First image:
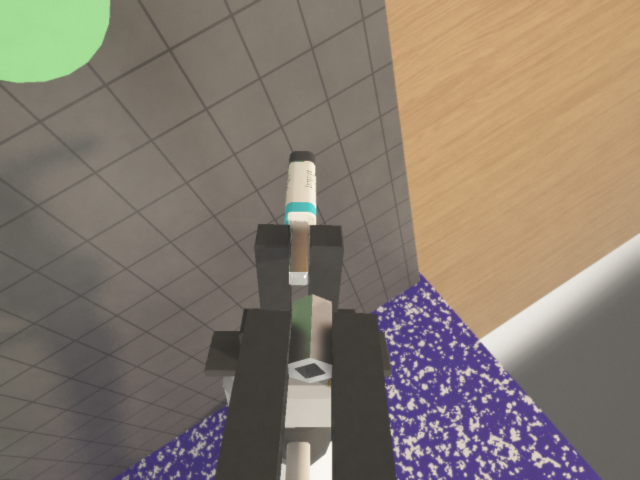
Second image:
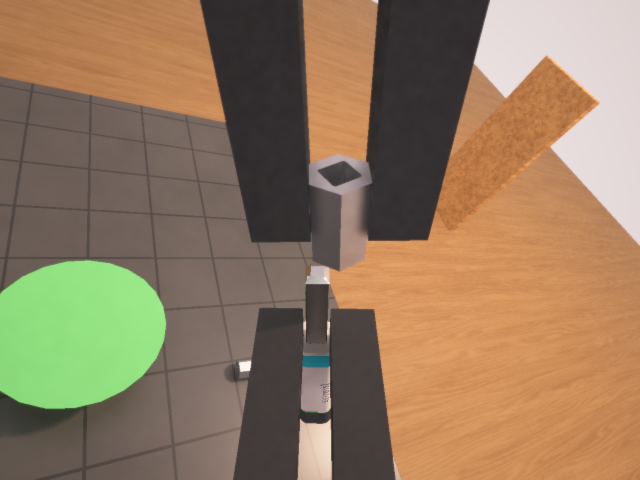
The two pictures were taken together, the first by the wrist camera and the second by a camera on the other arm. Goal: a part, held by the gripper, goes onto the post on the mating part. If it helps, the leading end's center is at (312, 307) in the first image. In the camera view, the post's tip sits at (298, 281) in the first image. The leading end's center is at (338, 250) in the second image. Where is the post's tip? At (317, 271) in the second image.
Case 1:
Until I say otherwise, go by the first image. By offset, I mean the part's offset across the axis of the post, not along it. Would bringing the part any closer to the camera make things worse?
No

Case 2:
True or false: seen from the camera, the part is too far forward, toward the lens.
False

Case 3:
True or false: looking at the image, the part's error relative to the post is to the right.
True

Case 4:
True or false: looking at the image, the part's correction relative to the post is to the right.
False

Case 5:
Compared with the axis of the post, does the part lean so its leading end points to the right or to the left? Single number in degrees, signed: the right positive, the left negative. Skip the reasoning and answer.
+2

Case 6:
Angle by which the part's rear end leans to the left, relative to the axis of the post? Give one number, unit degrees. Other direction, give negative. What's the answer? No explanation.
+2

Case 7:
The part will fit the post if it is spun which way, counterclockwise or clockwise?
clockwise
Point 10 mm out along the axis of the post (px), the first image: (297, 304)
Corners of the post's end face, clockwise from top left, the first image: (290, 276), (305, 276), (305, 286), (290, 286)
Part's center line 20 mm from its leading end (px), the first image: (310, 364)
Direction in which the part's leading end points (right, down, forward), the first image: [0.02, -0.67, 0.74]
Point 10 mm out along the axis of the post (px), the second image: (317, 243)
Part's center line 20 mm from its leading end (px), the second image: (339, 182)
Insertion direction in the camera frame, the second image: [-0.01, 0.73, 0.68]
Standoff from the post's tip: 10 mm
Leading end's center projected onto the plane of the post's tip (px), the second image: (336, 277)
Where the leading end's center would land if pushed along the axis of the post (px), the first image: (312, 285)

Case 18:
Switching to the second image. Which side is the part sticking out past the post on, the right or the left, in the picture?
right

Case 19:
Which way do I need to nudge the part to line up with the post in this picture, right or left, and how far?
Left, 5 mm

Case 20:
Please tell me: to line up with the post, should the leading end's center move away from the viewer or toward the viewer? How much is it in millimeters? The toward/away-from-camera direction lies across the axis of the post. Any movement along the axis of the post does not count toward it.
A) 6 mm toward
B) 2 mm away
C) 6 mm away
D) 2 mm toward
B

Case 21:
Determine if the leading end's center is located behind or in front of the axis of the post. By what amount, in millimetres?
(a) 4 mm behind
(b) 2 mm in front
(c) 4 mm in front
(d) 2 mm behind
b
